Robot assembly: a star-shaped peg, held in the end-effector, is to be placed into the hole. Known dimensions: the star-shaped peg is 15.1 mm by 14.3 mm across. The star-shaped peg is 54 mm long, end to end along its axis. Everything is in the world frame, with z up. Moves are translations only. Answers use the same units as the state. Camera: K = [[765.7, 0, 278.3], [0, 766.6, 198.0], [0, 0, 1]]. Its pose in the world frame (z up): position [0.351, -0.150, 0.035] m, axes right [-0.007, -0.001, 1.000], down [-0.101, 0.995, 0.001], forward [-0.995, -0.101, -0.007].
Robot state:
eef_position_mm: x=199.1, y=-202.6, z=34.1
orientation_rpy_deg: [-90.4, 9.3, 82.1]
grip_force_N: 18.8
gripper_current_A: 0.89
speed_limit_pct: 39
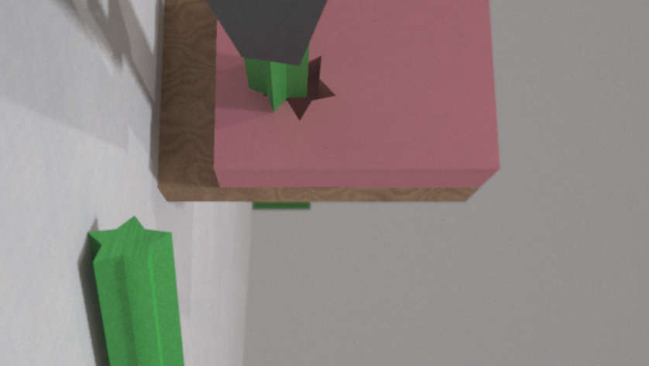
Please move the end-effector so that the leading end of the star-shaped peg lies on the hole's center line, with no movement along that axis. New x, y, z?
x=199.1, y=-202.4, z=39.3
